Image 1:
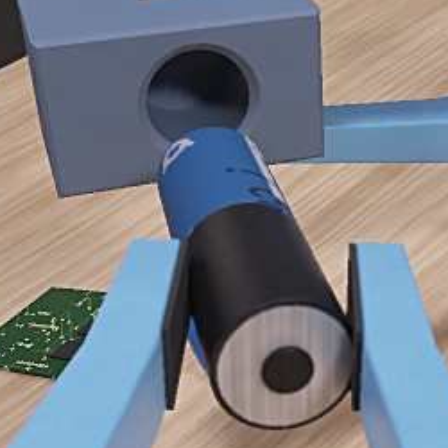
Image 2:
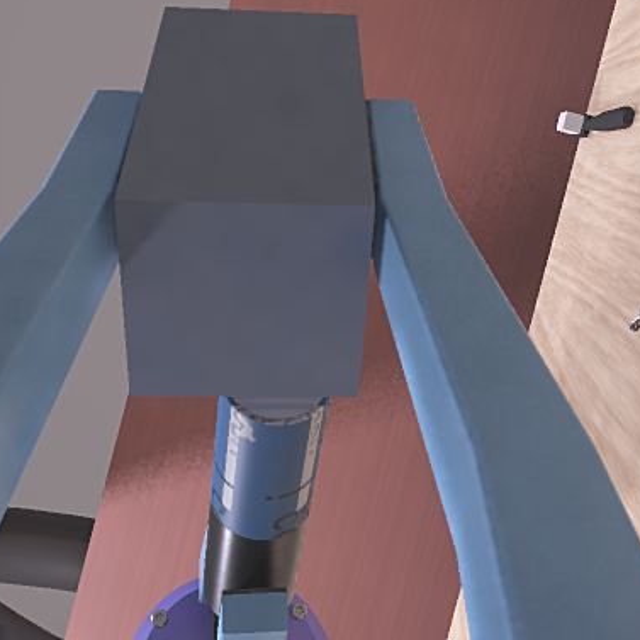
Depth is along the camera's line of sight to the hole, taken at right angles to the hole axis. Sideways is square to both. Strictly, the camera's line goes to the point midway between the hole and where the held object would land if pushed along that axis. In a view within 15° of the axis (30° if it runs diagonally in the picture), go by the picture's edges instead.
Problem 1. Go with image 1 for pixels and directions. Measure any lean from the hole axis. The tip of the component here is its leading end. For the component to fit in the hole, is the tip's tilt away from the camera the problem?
Yes
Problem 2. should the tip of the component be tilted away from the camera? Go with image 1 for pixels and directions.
no
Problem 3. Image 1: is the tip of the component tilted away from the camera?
yes
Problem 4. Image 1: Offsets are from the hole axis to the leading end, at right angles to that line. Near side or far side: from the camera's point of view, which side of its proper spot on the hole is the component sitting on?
Far side
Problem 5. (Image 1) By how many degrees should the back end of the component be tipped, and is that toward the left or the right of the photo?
2°, toward the right.
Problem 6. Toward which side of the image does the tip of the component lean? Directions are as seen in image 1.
Right
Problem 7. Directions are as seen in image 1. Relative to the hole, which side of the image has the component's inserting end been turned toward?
Right
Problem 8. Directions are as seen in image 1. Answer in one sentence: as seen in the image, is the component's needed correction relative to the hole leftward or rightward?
Its needed correction is rightward.
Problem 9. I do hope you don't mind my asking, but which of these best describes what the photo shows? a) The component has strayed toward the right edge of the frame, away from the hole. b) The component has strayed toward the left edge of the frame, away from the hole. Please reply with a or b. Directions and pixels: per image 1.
b
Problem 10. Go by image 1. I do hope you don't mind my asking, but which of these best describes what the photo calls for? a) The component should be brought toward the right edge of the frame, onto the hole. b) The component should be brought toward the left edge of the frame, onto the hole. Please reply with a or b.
a
